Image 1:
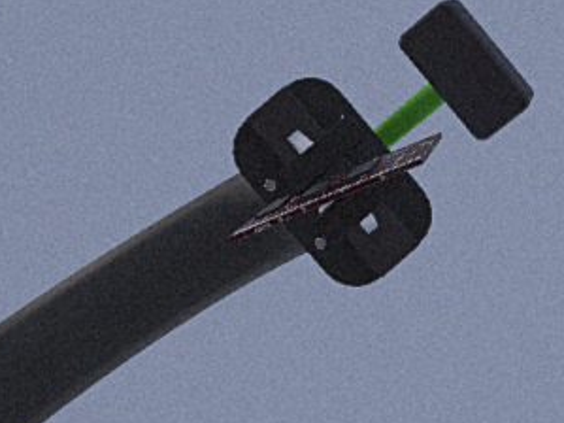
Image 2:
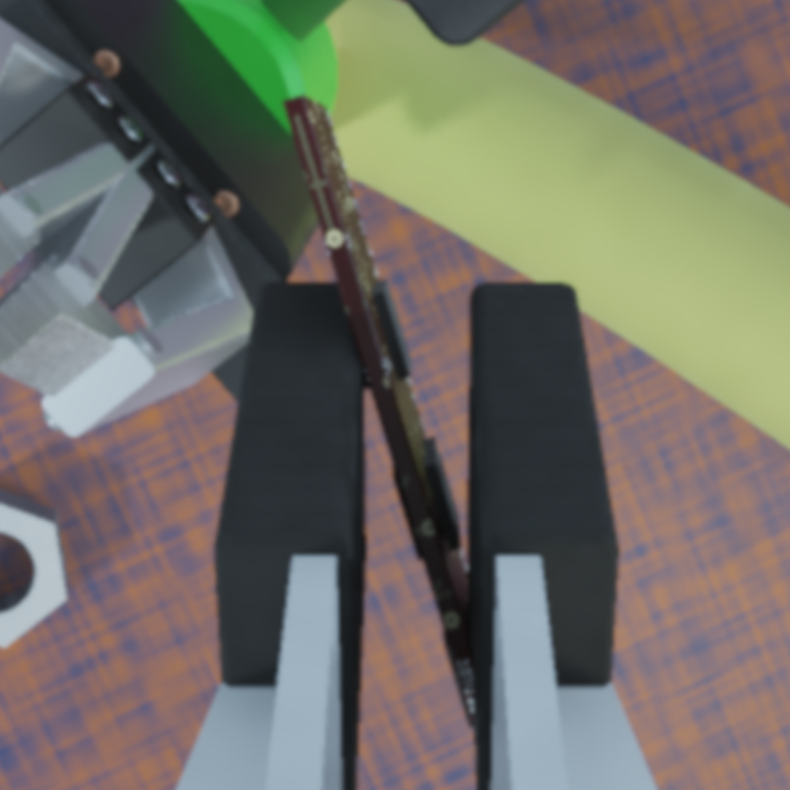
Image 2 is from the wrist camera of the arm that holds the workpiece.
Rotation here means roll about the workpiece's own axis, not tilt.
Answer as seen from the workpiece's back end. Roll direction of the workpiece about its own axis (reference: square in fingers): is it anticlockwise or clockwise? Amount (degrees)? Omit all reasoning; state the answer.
anticlockwise, 17°

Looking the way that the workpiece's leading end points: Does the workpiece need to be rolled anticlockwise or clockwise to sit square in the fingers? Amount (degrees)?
clockwise, 17°

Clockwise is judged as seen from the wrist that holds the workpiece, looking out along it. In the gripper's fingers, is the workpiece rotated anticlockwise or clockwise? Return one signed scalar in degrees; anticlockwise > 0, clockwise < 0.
17

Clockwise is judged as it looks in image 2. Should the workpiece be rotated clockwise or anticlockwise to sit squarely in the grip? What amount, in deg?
clockwise, 17°
